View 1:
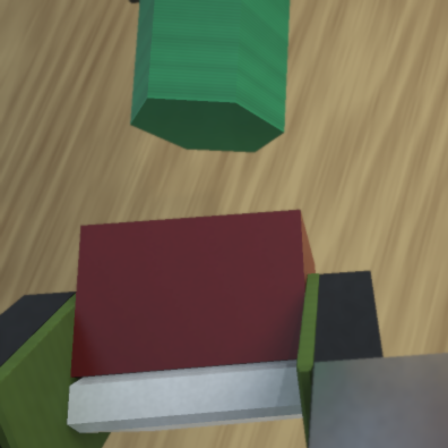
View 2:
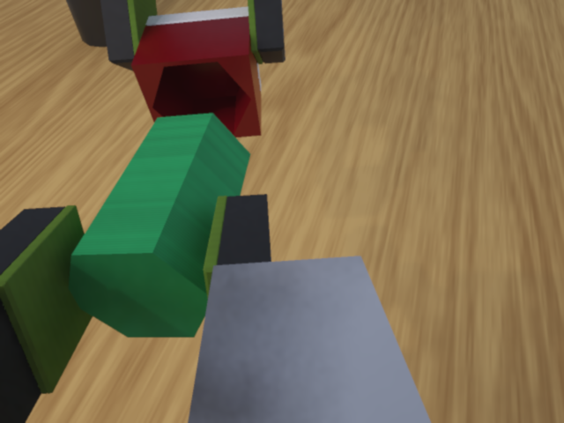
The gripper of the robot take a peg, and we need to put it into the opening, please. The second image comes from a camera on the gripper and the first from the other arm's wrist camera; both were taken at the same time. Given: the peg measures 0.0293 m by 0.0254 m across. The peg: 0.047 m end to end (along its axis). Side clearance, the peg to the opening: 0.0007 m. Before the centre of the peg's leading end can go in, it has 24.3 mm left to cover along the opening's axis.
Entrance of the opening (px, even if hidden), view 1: x=215, y=247
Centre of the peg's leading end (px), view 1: x=208, y=128
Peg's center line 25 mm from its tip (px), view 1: x=215, y=7
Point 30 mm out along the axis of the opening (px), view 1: x=214, y=102
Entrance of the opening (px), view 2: x=201, y=103
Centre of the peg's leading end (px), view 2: x=198, y=157
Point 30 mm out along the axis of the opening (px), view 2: x=191, y=172
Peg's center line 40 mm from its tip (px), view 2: x=150, y=270
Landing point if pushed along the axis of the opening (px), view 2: x=205, y=102
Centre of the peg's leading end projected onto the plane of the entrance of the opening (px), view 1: x=208, y=248
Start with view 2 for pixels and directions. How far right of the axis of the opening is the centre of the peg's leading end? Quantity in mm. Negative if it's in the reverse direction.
1.2
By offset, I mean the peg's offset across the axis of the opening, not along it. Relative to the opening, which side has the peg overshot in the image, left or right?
Right
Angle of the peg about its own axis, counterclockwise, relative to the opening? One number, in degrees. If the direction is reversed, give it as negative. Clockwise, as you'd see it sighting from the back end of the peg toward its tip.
3.2
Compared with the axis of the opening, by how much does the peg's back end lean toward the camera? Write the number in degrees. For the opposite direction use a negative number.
7.0
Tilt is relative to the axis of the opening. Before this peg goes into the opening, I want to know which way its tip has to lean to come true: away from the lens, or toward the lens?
Toward the lens
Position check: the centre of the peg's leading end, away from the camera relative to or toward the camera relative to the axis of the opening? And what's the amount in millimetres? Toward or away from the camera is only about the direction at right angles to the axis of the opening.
Toward, 0.5 mm
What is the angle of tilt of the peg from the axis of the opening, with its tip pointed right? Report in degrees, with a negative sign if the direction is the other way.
8.9
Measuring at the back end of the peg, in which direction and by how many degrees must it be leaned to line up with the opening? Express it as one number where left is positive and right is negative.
-8.9°
